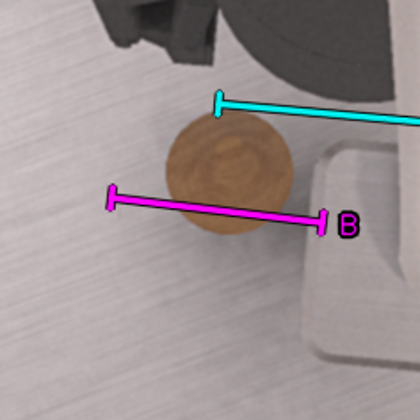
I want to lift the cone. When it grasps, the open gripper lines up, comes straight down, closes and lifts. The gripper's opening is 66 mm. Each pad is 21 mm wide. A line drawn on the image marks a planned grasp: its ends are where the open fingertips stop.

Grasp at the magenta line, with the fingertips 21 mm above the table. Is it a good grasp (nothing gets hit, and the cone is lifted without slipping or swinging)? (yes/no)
no
